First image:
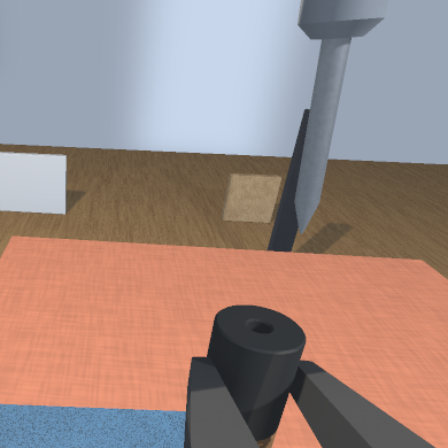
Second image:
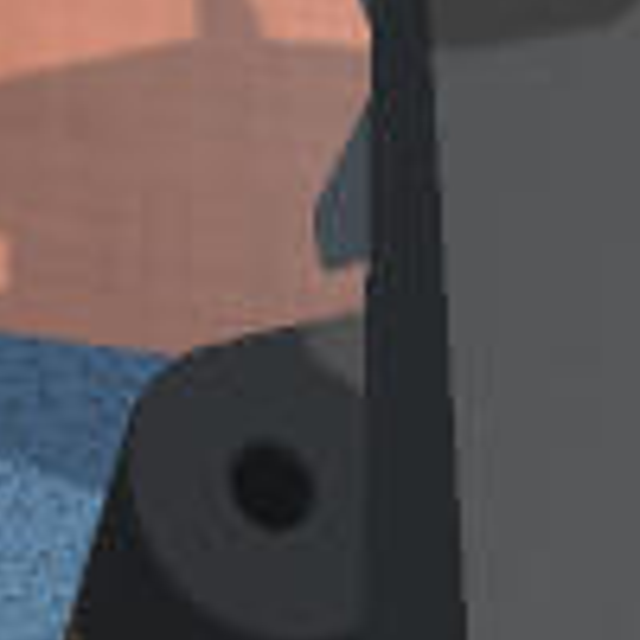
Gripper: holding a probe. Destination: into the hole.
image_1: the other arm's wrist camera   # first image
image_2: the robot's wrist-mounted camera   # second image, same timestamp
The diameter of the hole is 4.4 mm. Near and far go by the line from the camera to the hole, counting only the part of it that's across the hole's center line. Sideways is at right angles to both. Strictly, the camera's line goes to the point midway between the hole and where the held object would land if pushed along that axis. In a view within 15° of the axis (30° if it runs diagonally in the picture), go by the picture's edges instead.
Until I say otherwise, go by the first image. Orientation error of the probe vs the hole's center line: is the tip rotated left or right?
Right
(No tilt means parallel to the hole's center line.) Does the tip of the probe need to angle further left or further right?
Further left
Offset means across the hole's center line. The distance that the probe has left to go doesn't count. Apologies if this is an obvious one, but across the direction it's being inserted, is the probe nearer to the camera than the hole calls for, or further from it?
further
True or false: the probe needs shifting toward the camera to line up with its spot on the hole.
True
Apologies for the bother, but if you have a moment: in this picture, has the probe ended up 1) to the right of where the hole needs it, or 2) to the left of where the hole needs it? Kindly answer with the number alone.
1
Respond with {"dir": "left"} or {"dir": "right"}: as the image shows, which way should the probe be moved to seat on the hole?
{"dir": "left"}
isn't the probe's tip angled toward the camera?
no
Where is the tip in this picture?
(301, 232)
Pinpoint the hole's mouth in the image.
(259, 325)
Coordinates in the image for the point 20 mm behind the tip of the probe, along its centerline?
(324, 107)
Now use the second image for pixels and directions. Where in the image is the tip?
(326, 268)
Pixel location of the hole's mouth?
(270, 485)
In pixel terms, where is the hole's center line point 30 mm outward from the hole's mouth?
(378, 217)
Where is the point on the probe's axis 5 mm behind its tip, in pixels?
(346, 230)
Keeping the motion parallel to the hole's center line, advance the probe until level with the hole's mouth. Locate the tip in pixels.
(264, 429)
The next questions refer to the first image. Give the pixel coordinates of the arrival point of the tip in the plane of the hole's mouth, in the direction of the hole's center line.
(274, 326)
